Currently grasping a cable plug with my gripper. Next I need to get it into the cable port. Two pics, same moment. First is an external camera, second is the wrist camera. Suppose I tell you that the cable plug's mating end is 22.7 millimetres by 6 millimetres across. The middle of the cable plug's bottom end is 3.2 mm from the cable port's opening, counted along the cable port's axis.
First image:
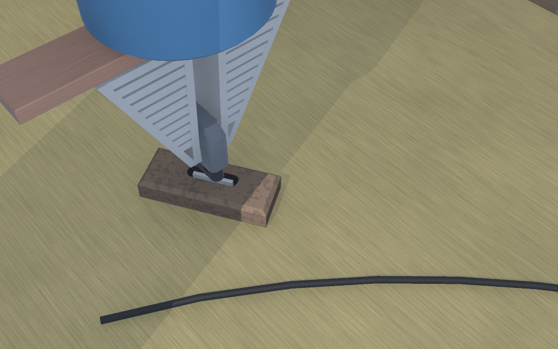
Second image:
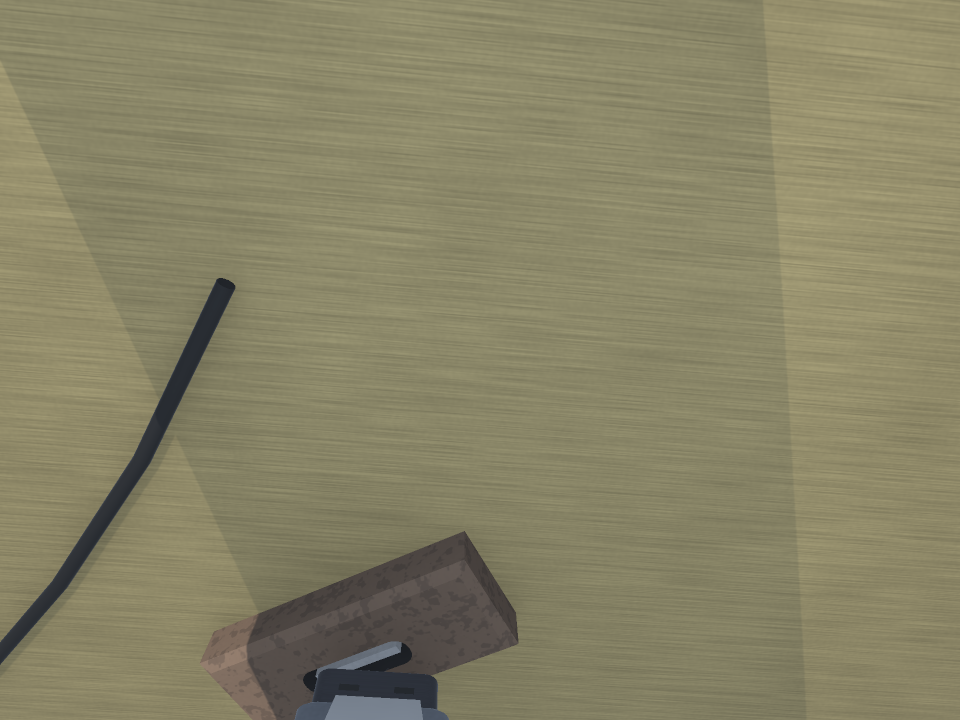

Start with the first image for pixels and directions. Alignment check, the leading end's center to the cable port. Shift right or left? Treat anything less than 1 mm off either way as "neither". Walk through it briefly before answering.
Leading end at (205,165), cable port at (212,175)
Gap along the axis ≈ 3.2 mm
Pushed straight in, it lands at (205,170)
Its miss has a component of 6.6 px left
Scale that way ≈ 2.29 px/mm
Offset = 6.6 / 2.29 = 2.9 mm
So: Right

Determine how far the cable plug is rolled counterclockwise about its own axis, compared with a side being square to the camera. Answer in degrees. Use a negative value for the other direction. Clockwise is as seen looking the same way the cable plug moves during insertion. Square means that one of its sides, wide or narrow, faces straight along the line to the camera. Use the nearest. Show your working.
Across its leading end, its midline runs from (199,169) to (210,162)
Square to the camera, that would run from (198,166) to (212,164)
So it's rolled about 31° counterclockwise
So: 31

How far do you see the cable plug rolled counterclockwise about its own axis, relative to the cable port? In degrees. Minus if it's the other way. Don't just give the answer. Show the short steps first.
Across its leading end, its midline runs from (199,169) to (210,162)
Matched to the cable port, that would run from (202,170) to (207,160)
So it's rolled about 33° clockwise
So: -33

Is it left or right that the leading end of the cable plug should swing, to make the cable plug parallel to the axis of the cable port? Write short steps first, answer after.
Leading end at (205,165)
30 mm back along its center line: (198,116)
If it were straight, that would be at (200,116)
The difference has a component of 2.9 px left
At about 2.51 px/mm, that's 2.9 / 2.51 = 1.2 mm
Its tail end leans asin(1.2 / 30) = 2° that way, so its leading end points right
So: Left

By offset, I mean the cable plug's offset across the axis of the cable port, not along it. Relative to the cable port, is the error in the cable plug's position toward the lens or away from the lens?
Away from the lens
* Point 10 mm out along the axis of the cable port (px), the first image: (211,160)
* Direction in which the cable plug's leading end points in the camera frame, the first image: [0.01, 0.65, 0.76]
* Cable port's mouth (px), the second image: (356,667)
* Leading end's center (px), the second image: (378,681)
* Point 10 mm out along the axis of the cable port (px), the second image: (348,714)
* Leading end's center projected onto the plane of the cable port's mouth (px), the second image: (380,667)
